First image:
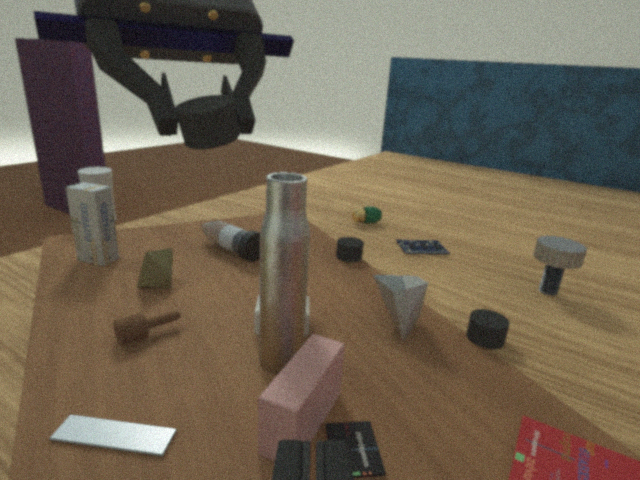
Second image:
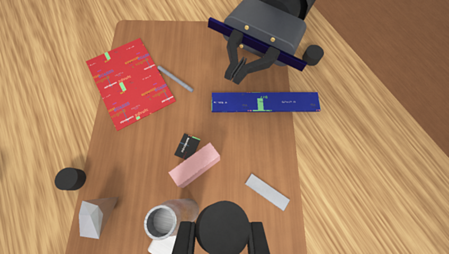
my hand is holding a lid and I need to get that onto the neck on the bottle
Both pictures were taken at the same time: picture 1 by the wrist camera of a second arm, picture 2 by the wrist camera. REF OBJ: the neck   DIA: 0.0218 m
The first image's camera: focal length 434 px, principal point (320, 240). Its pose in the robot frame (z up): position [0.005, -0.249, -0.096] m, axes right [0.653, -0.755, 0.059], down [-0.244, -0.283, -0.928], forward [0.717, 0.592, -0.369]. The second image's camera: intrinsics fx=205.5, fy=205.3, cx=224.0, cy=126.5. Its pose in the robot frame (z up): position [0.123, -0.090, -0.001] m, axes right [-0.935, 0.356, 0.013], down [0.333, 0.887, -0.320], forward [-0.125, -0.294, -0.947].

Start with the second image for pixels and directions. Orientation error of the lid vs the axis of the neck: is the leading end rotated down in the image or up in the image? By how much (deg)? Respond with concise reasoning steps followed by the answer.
Leading end at (217, 227)
10 mm back along its center line: (222, 228)
If it were straight, that would be at (217, 230)
The difference has a component of 2.4 px up in the image
At about 2.09 px/mm, that's 2.4 / 2.09 = 1.1 mm
Its tail end leans asin(1.1 / 10) = 6° that way, so its leading end points down in the image
Final answer: 6° down
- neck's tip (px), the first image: (286, 177)
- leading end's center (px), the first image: (212, 138)
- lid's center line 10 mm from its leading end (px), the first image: (207, 118)
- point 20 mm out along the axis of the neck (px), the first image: (288, 139)
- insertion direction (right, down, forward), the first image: [-0.06, 0.93, 0.37]
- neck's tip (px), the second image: (159, 222)
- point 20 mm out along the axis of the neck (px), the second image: (150, 226)
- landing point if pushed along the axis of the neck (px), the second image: (218, 223)
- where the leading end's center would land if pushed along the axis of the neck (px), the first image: (214, 181)
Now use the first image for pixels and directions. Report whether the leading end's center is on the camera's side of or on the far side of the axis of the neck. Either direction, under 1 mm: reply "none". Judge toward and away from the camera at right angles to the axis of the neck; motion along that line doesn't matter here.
camera's side
